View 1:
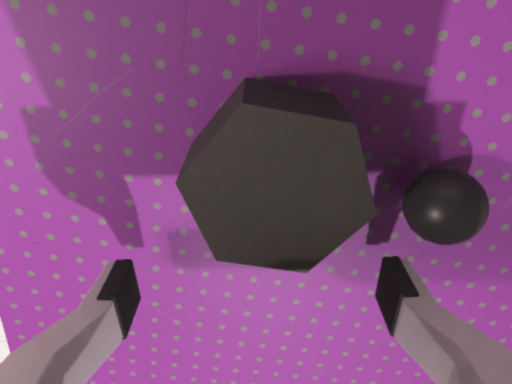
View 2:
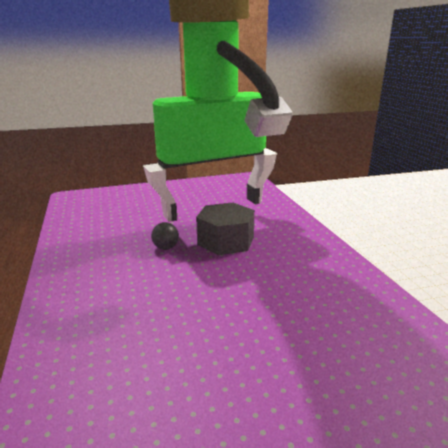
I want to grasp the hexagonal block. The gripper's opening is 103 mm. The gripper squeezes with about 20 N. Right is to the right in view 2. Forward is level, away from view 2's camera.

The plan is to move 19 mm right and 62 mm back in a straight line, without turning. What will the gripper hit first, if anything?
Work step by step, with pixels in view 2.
Path of the gripper's tip: [214, 209] to [229, 231]
Height above the table: 20 mm to 20 mm
After 13 mm, a finger hits the ball at [170, 226].
Answer: The ball
